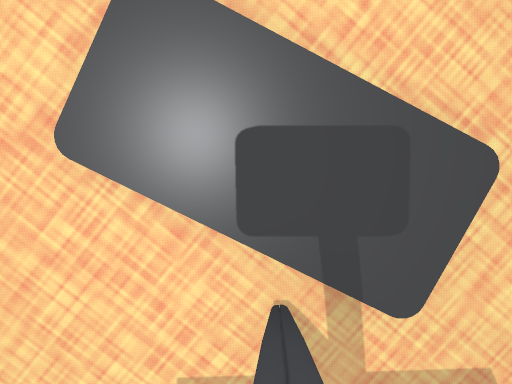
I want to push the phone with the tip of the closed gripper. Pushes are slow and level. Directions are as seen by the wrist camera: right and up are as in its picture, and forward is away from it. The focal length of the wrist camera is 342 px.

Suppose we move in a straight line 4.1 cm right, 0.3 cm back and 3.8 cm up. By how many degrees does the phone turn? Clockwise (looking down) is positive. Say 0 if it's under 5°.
-21
